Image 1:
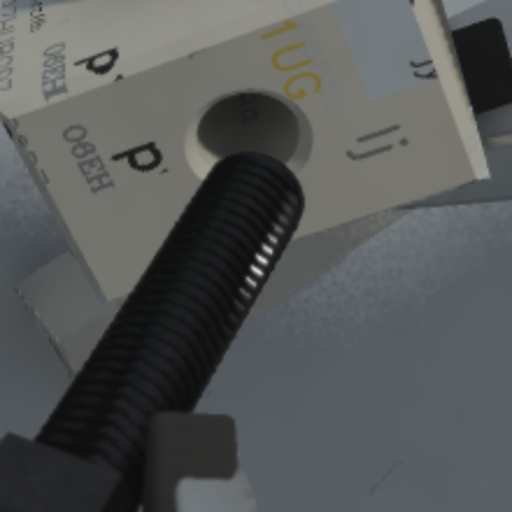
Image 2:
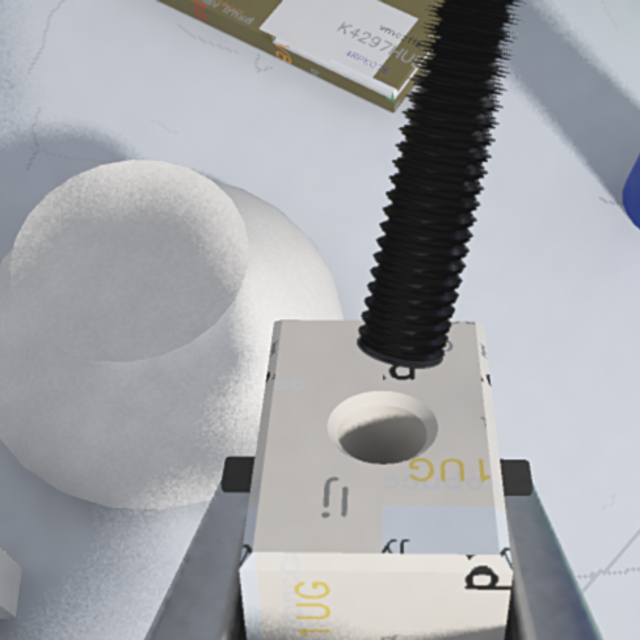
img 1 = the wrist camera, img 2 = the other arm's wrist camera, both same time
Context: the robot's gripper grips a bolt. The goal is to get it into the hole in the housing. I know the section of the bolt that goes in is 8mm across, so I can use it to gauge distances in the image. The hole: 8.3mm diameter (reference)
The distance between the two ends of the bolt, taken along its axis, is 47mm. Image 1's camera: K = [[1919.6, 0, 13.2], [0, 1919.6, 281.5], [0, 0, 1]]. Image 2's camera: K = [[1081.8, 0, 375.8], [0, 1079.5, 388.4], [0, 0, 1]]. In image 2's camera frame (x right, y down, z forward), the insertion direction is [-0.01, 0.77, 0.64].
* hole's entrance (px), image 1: [248, 143]
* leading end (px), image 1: [256, 193]
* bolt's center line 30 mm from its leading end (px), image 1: [113, 429]
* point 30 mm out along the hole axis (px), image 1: [274, 391]
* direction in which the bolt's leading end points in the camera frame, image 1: [0.40, -0.54, 0.74]
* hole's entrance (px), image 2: [382, 426]
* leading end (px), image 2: [399, 353]
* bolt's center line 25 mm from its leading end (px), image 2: [463, 58]
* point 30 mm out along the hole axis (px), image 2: [387, 126]
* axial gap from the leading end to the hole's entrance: 9.0 mm
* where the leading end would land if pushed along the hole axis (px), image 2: [397, 430]
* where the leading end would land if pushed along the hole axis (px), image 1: [249, 127]

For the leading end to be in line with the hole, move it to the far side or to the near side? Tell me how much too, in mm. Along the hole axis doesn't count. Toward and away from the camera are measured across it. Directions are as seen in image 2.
far side, 0.6 mm

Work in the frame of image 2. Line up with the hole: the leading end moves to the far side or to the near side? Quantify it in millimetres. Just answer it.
far side, 0.6 mm

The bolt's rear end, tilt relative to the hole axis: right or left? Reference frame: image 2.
right

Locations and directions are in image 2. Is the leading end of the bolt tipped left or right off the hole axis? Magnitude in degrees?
left, 10°

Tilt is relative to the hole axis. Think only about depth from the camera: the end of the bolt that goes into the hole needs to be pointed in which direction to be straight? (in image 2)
Away from the camera

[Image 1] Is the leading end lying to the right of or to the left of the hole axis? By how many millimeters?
right, 0.2 mm

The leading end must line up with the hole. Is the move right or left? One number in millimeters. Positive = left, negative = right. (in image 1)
+0.2
